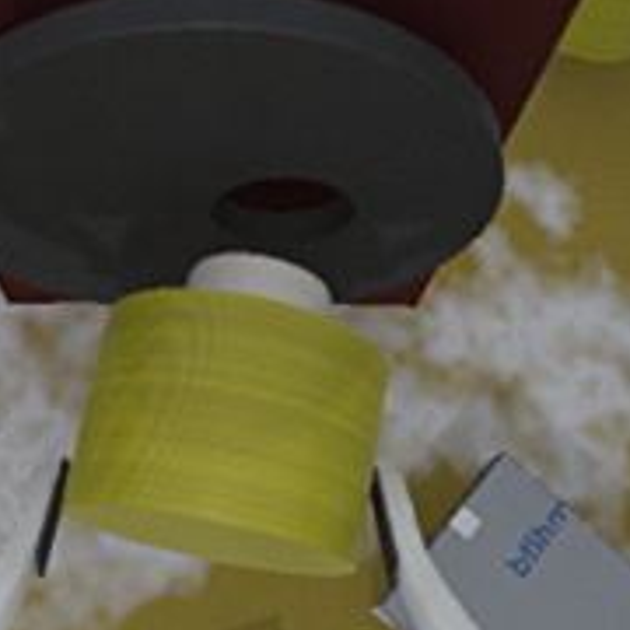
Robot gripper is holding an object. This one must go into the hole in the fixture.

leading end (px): (261, 285)
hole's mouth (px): (283, 213)
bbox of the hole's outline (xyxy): [211, 177, 355, 244]
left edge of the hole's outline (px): (211, 214)
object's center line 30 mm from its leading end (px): (221, 476)
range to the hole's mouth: 14.7 cm
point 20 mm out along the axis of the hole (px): (285, 332)
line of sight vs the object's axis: 66.6°
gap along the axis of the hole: 12.4 mm
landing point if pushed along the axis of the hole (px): (260, 213)
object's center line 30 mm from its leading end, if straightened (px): (262, 480)
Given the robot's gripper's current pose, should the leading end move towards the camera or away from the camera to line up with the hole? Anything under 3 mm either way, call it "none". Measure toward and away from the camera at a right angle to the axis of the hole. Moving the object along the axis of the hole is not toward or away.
none
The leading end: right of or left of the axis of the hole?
left
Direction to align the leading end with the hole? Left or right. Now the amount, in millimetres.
right, 3.5 mm
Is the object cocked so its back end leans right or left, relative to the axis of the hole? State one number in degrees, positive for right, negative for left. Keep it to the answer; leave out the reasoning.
-11.2
